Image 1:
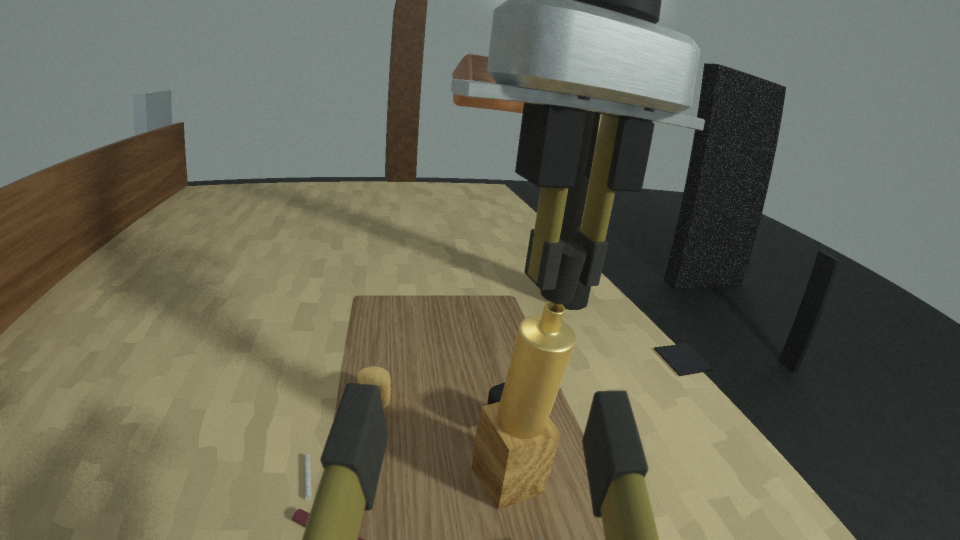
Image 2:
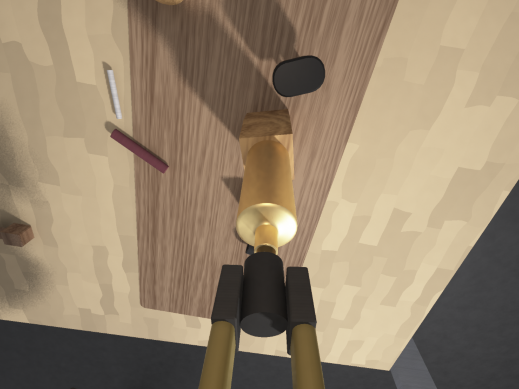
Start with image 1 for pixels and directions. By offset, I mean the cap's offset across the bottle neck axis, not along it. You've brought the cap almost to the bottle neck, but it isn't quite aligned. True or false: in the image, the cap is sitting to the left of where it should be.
True
